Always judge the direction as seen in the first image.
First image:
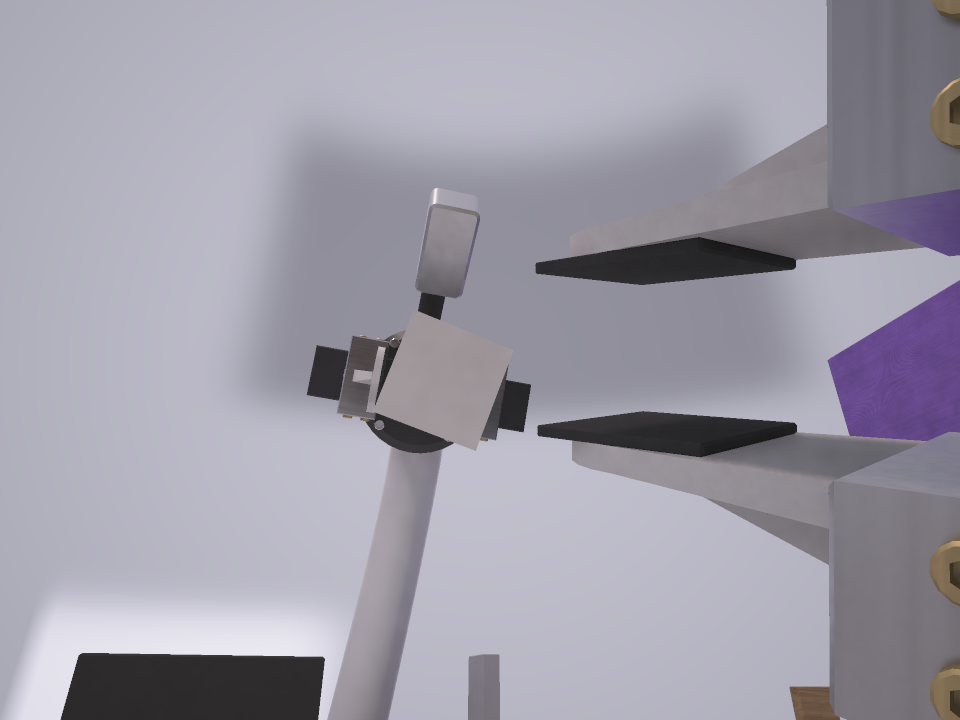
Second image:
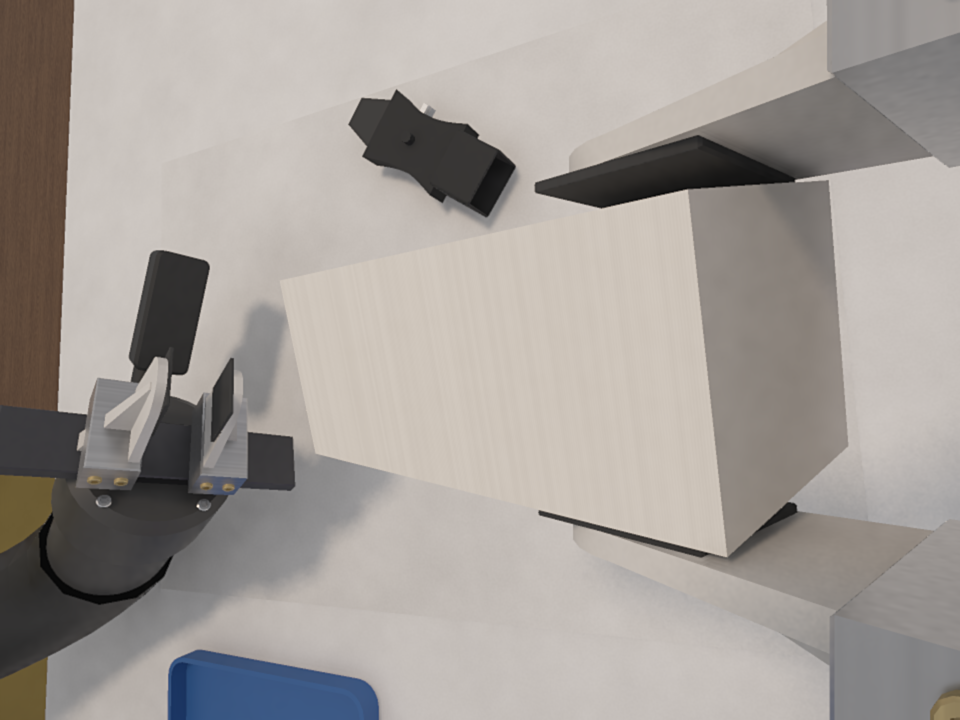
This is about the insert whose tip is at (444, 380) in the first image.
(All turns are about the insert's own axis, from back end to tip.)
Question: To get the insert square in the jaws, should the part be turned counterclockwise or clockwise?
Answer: Counterclockwise
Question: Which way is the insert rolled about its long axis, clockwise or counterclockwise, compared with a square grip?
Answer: Clockwise
